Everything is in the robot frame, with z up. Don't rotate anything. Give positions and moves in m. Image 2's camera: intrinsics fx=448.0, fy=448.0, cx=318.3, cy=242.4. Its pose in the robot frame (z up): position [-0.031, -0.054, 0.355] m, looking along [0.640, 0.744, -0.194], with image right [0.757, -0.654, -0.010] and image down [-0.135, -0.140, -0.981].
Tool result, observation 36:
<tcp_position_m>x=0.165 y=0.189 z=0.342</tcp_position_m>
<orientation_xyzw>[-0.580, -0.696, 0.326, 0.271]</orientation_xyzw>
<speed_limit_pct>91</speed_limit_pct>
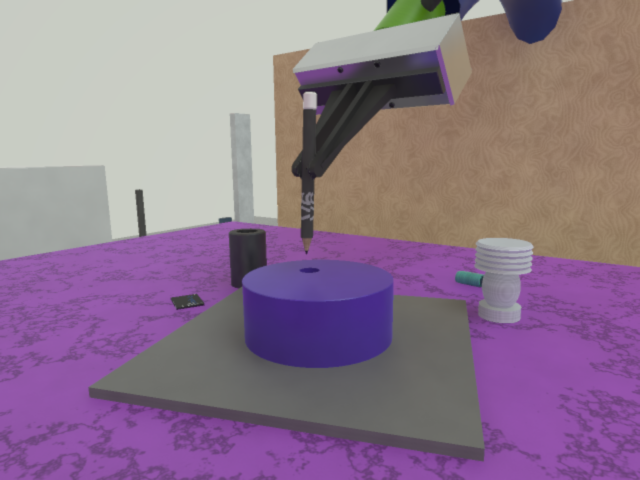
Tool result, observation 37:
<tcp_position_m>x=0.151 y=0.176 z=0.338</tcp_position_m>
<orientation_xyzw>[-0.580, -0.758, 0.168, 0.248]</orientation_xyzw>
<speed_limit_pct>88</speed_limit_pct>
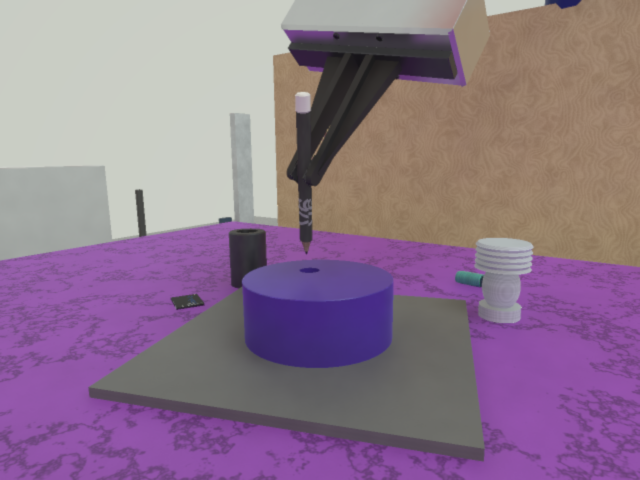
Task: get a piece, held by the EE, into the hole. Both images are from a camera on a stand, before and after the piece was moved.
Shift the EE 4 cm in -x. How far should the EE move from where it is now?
x=-0.040 y=0.000 z=0.000
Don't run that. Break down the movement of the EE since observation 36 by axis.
x=-0.014 y=-0.013 z=-0.004
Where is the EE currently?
x=0.151 y=0.176 z=0.338
